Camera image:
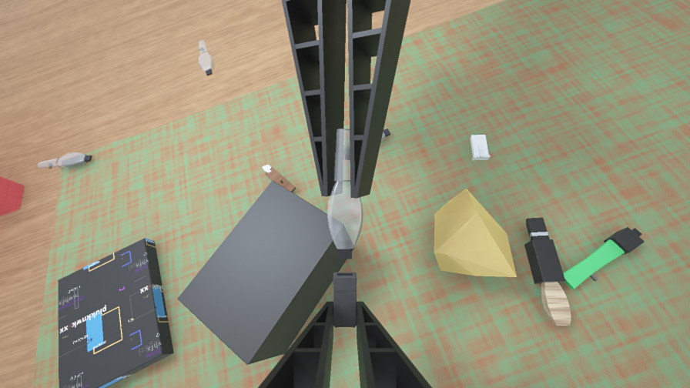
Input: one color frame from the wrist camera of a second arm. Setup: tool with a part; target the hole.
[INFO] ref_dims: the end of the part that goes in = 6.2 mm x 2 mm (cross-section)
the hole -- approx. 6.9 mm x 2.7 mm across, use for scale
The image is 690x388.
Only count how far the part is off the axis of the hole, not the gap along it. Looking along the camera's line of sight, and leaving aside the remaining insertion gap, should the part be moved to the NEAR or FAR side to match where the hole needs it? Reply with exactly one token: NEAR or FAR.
NEAR
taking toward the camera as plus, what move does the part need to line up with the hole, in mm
+4.2 mm
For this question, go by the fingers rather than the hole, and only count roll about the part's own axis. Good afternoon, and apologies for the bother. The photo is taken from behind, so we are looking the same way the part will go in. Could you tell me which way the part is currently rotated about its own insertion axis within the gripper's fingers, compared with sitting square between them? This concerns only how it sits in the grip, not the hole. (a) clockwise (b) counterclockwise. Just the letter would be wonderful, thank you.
b
